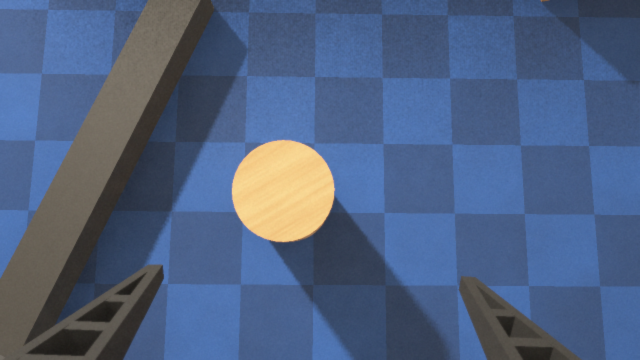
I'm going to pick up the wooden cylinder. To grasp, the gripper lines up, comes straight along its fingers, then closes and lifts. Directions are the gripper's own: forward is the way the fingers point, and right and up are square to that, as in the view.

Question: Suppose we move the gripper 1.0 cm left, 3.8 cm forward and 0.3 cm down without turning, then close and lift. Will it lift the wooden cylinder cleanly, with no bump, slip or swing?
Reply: No.

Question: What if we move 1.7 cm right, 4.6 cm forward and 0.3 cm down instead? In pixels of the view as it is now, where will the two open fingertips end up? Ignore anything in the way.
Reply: [238, 219] and [467, 228]

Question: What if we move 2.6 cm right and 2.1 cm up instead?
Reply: [239, 217] and [552, 230]

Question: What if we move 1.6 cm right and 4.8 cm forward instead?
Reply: [235, 210] and [463, 219]

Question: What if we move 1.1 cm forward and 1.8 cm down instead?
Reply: [178, 294] and [443, 304]

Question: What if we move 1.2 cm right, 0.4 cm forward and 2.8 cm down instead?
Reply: [206, 331] and [477, 341]
